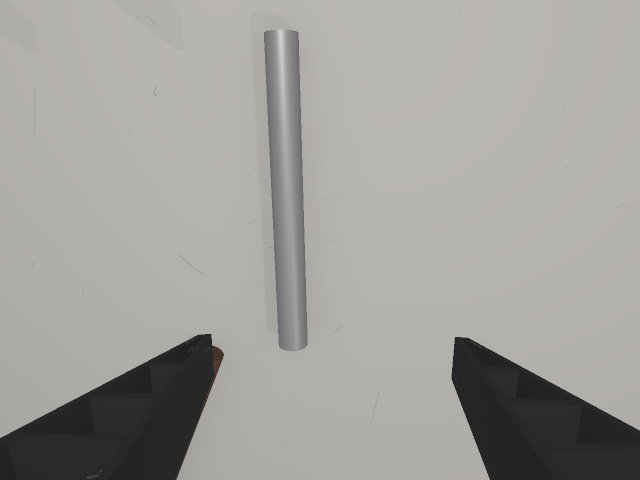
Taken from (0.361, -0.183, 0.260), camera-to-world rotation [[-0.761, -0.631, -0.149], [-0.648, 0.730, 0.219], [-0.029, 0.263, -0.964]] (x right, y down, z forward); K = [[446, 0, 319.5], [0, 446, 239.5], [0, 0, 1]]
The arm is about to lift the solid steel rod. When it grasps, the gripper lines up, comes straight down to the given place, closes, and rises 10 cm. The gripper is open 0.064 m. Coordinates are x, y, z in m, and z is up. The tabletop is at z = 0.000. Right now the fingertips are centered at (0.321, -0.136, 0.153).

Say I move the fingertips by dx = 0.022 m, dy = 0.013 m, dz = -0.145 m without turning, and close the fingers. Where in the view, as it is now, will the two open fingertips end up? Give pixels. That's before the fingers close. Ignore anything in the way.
(234, 220) and (344, 220)

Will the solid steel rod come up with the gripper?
Yes.

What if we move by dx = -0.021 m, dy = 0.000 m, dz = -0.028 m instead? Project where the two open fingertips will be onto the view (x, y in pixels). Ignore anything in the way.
(285, 349) and (476, 351)

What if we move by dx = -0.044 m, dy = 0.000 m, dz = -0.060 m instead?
(334, 342) and (491, 344)

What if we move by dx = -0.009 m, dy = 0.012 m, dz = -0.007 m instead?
(218, 389) and (439, 392)

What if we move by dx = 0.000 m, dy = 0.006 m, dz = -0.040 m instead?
(231, 310) and (411, 312)

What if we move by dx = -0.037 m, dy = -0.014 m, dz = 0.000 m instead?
(352, 399) and (589, 403)

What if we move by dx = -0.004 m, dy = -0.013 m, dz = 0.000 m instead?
(253, 330) and (498, 333)

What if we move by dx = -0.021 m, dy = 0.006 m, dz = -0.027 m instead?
(274, 362) and (465, 365)

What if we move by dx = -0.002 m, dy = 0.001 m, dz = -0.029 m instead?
(238, 315) and (432, 317)
